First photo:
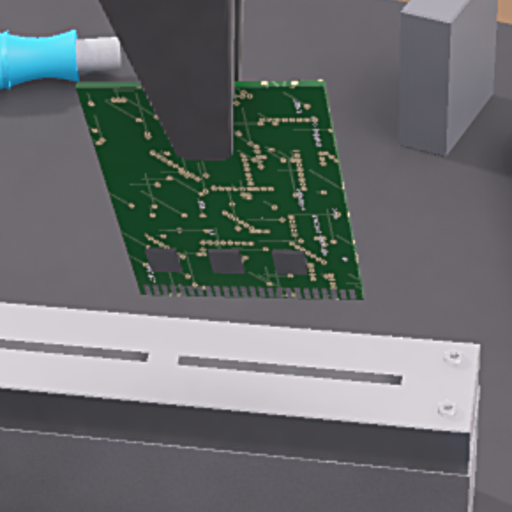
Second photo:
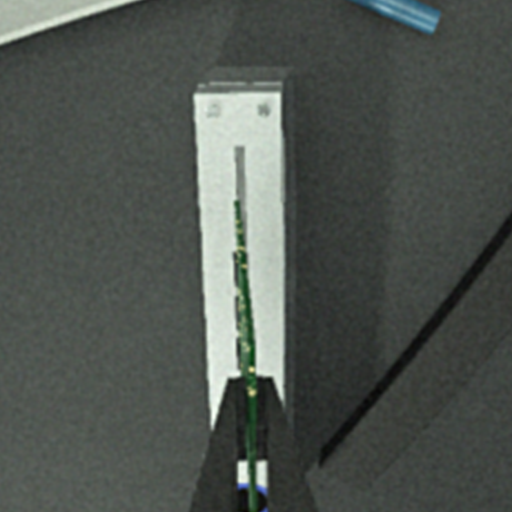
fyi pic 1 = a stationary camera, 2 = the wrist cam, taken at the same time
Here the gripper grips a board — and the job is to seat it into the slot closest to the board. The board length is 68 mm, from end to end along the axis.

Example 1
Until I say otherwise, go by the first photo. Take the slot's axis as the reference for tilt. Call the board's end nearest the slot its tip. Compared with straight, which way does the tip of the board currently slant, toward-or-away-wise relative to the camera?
Away from the camera
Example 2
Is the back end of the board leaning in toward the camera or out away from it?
toward
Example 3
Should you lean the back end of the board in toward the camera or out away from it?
away
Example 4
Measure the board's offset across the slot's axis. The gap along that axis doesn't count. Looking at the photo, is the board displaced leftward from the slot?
Yes
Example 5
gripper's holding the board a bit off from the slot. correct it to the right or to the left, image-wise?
to the right
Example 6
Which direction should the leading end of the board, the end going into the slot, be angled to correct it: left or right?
left
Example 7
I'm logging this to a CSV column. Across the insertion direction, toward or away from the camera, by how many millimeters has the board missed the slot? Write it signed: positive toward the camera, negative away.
-1.2
